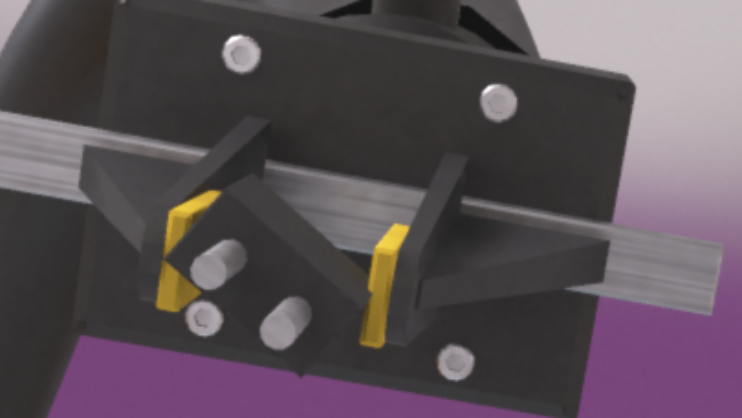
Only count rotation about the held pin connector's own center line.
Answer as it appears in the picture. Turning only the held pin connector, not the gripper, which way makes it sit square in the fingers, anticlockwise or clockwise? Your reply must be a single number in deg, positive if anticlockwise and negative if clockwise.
31.9
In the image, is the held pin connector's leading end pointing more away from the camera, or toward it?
toward
